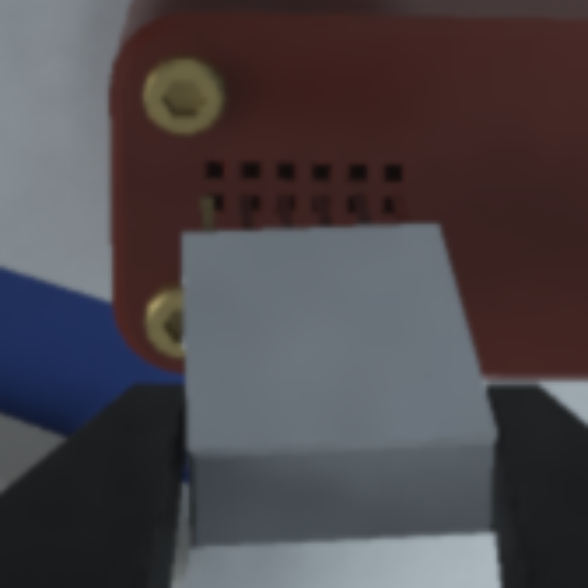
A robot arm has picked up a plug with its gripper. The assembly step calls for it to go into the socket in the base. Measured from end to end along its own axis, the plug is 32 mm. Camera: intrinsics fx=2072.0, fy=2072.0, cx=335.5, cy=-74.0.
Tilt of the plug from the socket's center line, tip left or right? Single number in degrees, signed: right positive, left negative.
-5
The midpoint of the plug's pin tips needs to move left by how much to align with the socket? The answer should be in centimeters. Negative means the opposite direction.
-0.01
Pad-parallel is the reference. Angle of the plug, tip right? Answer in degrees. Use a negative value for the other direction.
-5
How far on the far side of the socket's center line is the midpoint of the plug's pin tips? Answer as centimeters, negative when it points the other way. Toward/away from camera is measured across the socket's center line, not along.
-0.20
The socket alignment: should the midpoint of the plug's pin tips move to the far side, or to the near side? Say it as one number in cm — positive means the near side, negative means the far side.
-0.20
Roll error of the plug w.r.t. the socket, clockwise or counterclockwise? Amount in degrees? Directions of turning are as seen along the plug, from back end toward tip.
counterclockwise, 1°
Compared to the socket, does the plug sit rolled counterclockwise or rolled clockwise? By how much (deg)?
counterclockwise, 1°
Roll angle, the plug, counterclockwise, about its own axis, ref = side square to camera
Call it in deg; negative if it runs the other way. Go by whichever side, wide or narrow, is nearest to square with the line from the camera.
-7
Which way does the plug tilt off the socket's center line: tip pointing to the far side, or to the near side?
near side
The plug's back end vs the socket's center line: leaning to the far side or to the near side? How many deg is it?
far side, 2°
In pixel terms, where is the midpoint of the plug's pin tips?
x=302, y=216
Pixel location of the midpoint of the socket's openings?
x=304, y=188
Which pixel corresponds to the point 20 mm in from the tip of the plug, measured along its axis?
x=326, y=375
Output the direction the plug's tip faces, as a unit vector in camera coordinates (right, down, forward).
[-0.08, -0.33, 0.94]
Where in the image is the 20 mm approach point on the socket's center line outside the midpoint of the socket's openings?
x=299, y=321
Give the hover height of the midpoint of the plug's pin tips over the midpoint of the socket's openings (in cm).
0.89 cm
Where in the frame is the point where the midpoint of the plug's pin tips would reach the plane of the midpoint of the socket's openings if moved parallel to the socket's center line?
x=304, y=163
